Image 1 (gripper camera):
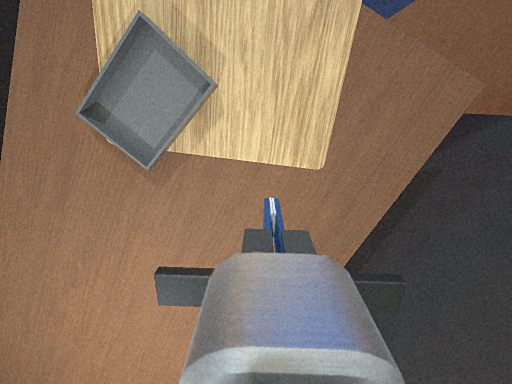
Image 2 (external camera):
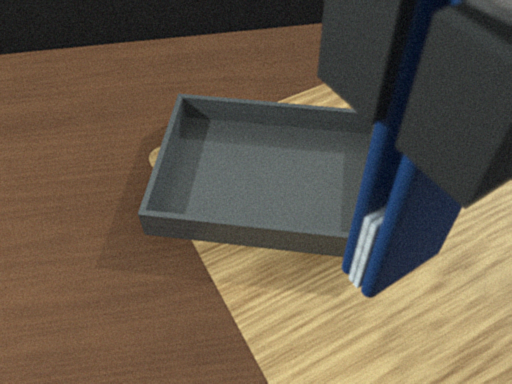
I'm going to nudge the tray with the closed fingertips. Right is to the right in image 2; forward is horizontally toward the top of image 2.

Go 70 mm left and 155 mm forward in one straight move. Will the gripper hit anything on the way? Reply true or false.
false
